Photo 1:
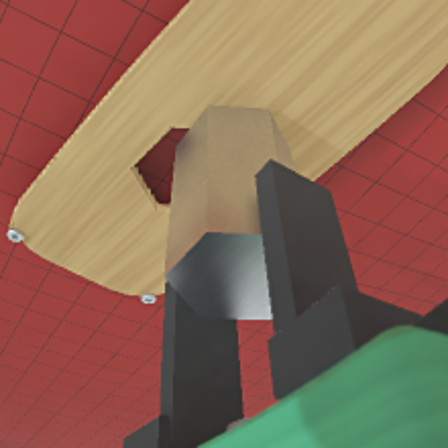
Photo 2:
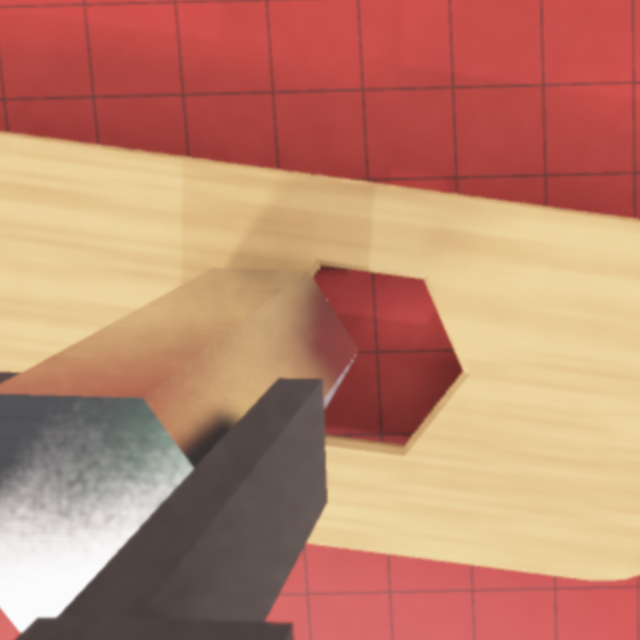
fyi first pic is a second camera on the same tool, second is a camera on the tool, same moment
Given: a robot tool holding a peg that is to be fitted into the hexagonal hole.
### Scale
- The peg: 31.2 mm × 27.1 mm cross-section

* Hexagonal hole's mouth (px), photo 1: (195, 175)
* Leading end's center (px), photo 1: (234, 149)
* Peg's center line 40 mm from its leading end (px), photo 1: (240, 259)
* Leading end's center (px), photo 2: (265, 347)
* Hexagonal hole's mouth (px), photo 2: (361, 359)
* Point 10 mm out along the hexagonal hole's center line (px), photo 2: (345, 379)
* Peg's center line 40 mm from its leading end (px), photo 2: (115, 487)
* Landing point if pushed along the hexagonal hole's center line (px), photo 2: (271, 343)
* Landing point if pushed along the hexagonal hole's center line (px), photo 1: (233, 143)
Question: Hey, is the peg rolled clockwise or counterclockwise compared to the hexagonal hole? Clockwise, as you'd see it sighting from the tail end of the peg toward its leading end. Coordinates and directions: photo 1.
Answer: Counterclockwise
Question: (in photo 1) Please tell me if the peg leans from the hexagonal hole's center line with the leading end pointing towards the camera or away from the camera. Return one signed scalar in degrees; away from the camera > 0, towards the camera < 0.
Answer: +4
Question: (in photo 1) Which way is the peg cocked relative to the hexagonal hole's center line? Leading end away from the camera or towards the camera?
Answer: Away
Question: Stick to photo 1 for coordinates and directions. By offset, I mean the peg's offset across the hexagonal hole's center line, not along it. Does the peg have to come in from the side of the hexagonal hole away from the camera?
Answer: No
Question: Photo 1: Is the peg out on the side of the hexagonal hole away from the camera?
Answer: No
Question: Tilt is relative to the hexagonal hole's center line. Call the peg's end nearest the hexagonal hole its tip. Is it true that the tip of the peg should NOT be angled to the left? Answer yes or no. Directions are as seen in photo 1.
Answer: no
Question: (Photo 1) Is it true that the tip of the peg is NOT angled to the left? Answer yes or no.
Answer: yes
